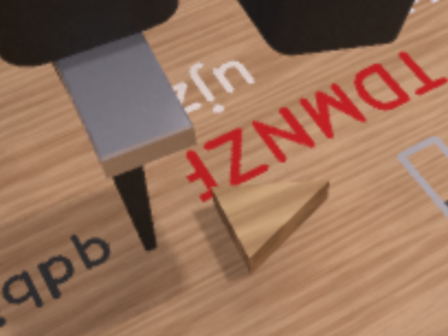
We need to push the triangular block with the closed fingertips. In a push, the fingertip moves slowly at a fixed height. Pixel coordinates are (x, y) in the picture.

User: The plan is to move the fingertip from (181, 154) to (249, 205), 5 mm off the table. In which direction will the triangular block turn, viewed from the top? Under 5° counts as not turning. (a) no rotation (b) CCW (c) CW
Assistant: b
